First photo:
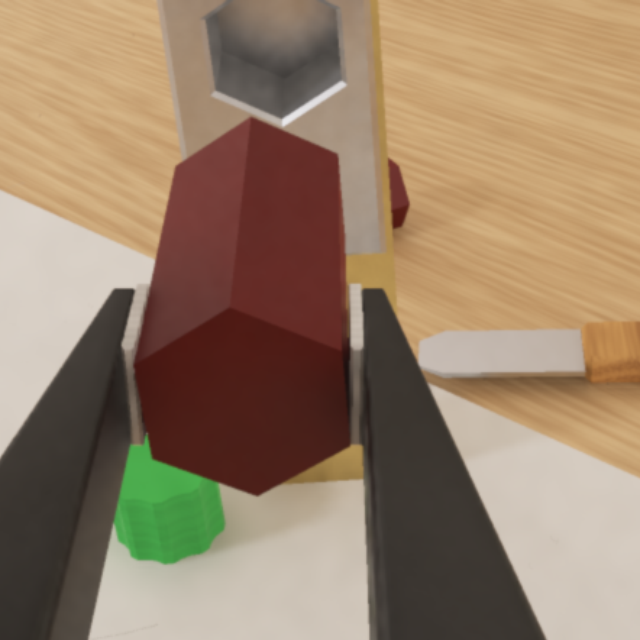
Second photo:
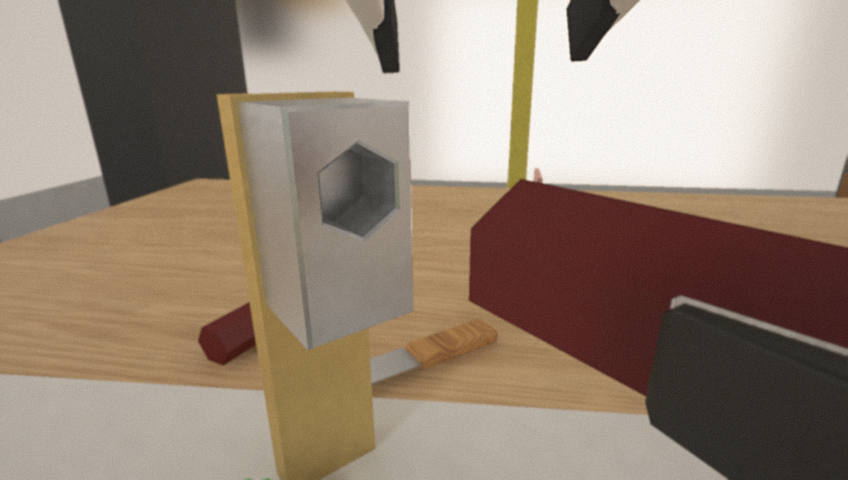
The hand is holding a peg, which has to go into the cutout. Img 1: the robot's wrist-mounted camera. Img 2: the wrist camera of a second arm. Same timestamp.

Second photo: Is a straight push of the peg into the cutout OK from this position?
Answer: Yes. It's lined up and straight, so guide it straight in.
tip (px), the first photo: (261, 201)
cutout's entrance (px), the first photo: (274, 52)
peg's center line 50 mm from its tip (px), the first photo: (245, 386)
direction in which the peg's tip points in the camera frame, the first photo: [0.00, -0.56, 0.83]
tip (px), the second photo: (516, 250)
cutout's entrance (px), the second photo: (361, 192)
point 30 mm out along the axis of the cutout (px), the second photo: (419, 214)
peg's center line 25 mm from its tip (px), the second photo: (633, 293)
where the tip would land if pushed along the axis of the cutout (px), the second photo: (361, 192)
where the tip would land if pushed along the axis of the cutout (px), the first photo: (274, 52)
